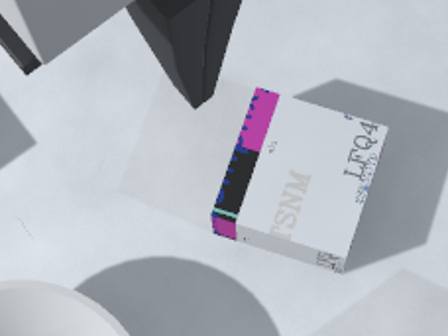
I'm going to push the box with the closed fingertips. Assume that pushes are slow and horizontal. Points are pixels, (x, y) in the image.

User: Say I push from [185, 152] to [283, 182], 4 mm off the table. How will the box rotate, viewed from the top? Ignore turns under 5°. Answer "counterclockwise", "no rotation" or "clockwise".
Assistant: no rotation
